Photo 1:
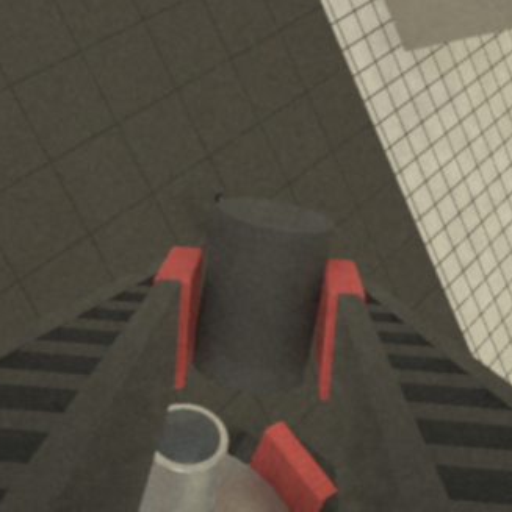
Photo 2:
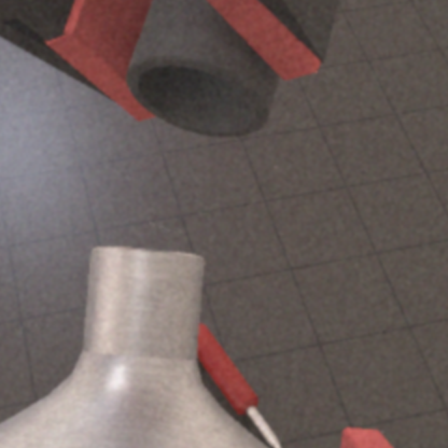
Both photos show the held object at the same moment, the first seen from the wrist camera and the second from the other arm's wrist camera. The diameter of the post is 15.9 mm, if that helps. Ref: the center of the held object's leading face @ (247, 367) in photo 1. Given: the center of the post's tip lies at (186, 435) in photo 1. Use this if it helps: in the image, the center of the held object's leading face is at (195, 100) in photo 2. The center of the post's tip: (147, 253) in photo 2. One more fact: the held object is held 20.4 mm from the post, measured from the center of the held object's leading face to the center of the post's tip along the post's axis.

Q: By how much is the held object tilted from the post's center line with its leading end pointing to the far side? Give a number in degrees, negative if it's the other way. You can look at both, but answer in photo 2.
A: -14
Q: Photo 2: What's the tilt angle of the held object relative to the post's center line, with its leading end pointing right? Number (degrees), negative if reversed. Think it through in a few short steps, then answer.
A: Leading end at (195, 100)
10 mm back along its center line: (216, 37)
If it were straight, that would be at (201, 27)
The difference has a component of 16.1 px right
At about 7.38 px/mm, that's 16.1 / 7.38 = 2.2 mm
Its back end leans asin(2.2 / 10) = 13° that way, so its leading end points left
=> -13
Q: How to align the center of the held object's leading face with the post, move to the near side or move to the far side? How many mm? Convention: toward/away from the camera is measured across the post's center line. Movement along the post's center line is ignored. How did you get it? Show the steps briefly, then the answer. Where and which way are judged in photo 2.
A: Photo 2: leading end at (195, 100), post at (147, 253)
Photo 1: leading end at (247, 367), post at (186, 435)
Let g be the gap along the axis, d the offset away from photo 2's camera, and s the offset to the right in photo 2
s ≈ 4.8 mm
In photo 2 it looks 20.9 mm out along the axis: 1.0 g - 0.08 d = 20.9
In photo 1 it looks 8.2 mm across the axis (right is positive): -0.69 d + 0.72 s = 8.2
Solving: g = 20.3 mm, d = -6.9 mm
=> 6.9 mm to the far side
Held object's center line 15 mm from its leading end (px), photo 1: (263, 284)
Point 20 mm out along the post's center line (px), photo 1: (201, 354)
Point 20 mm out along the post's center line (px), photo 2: (159, 112)
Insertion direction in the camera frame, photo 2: [-0.08, 1.00, -0.05]
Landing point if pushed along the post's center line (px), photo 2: (183, 252)
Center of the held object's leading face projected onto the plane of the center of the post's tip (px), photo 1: (229, 450)
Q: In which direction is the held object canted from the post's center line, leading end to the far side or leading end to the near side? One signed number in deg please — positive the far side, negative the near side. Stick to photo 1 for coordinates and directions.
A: -19
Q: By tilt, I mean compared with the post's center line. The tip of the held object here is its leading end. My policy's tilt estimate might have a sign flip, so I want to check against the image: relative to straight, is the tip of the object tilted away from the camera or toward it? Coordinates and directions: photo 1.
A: The tip is tilted toward the camera.
